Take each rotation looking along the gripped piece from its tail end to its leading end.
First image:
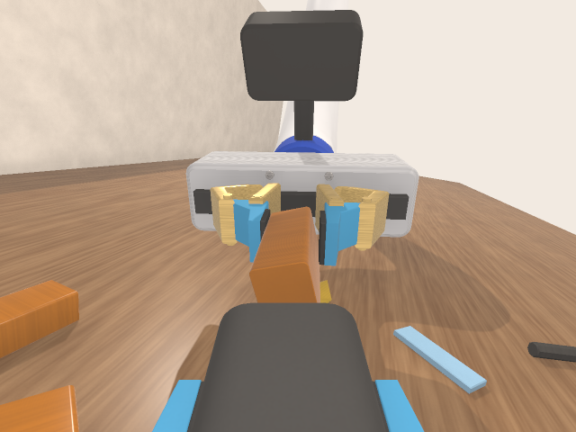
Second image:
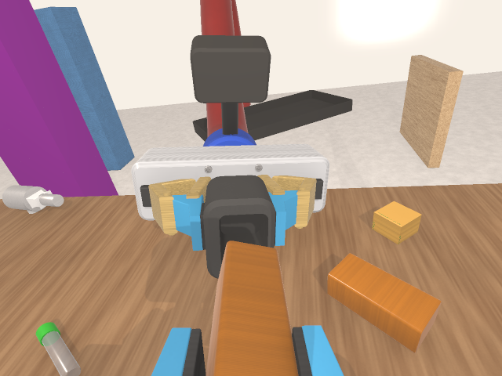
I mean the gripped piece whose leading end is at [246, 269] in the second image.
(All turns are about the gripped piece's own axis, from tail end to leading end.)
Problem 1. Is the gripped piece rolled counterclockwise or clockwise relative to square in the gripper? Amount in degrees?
clockwise, 13 degrees
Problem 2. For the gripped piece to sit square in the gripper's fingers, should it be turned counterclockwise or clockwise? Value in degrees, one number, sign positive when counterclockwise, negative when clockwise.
+13
